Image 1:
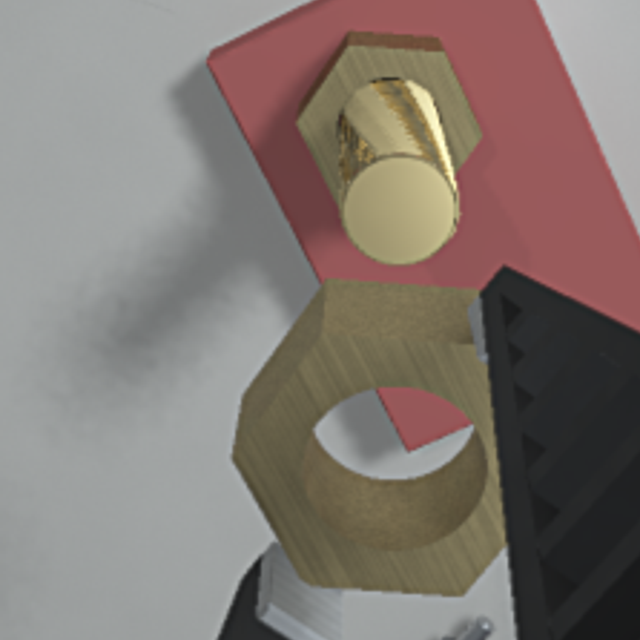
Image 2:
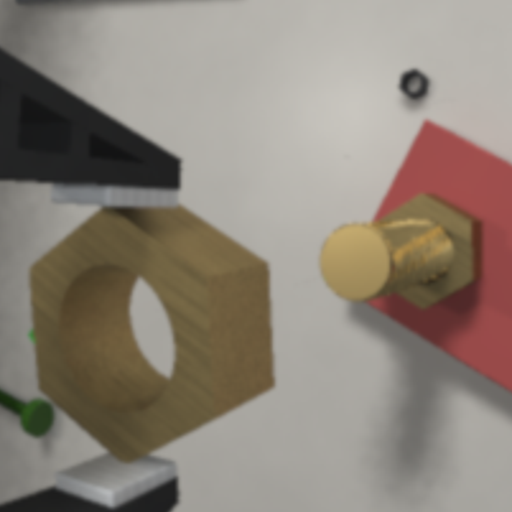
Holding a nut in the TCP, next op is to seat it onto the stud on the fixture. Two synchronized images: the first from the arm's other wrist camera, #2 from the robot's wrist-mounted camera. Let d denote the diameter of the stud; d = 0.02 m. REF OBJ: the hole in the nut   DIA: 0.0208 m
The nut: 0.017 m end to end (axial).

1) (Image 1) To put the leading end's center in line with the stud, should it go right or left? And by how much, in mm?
3.5 mm right

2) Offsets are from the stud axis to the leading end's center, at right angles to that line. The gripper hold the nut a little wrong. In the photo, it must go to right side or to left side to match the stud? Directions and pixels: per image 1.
Right side

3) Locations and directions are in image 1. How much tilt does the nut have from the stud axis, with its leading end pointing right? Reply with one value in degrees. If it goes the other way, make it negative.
1

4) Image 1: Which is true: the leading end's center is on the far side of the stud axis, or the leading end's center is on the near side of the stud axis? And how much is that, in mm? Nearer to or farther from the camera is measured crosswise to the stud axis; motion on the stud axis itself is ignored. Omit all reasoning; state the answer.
3.4 mm to the far side

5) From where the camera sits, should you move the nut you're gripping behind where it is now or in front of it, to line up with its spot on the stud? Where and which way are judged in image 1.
In front
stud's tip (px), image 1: (399, 211)
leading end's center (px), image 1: (393, 404)
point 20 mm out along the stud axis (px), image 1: (404, 248)
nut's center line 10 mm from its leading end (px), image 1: (394, 442)
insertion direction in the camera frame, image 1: [0.00, -0.35, 0.94]
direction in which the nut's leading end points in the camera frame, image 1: [0.02, -0.39, 0.92]
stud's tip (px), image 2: (354, 262)
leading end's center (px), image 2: (182, 319)
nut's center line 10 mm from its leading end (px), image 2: (143, 330)
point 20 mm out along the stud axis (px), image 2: (320, 268)
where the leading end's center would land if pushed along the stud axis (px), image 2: (353, 282)
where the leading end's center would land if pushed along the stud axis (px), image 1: (380, 233)
